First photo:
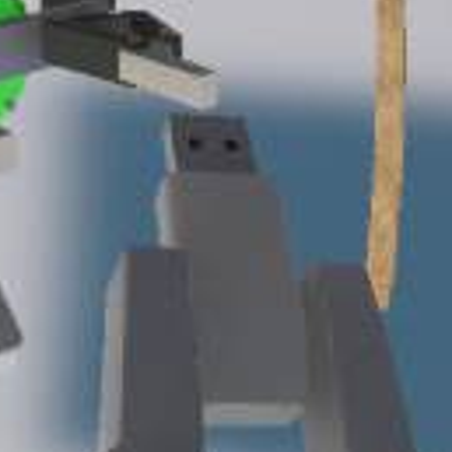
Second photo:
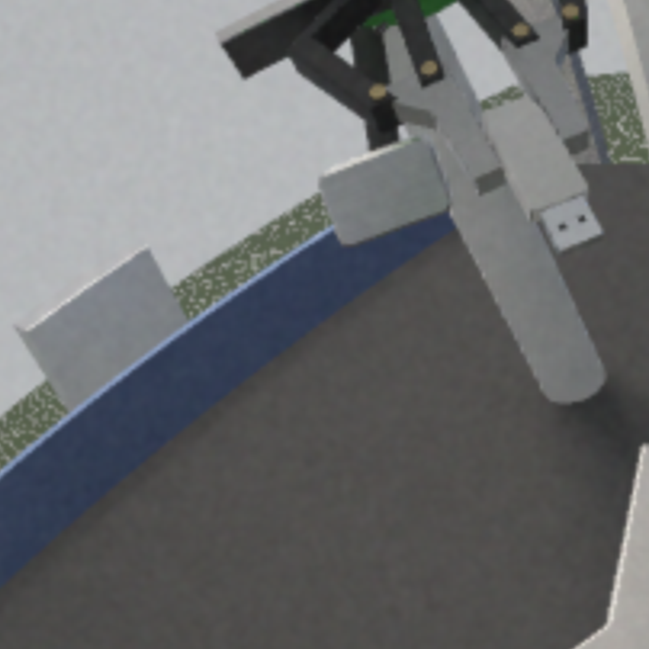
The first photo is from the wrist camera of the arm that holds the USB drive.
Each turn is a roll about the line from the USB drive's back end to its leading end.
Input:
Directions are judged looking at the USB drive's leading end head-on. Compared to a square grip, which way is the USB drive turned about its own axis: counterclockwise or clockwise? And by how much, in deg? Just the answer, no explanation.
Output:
Clockwise, 5.1 degrees
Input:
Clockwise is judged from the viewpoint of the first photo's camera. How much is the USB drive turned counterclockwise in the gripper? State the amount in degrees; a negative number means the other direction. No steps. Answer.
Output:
5.1
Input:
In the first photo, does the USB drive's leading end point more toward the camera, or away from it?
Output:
Away
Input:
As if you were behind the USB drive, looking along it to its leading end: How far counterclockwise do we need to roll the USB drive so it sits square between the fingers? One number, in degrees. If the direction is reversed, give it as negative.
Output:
-5.1
